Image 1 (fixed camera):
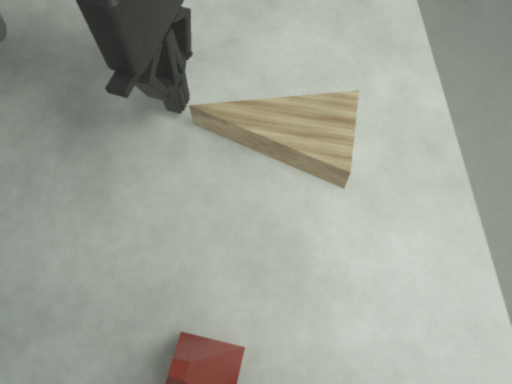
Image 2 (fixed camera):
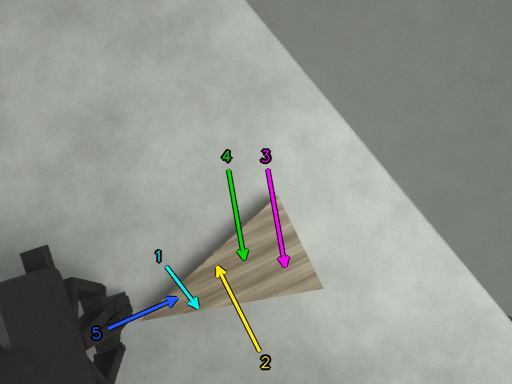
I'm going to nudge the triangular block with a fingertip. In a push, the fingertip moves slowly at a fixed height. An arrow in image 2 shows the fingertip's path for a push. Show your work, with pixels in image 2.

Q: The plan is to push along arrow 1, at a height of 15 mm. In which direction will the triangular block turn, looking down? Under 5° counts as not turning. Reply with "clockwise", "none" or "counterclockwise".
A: Center of mass: (247, 265)
Path: (166, 267) to (197, 306)
Looking along the push, its line passes 50 mm right of the center of mass.
Pushing on the right turns it counterclockwise.
Answer: counterclockwise
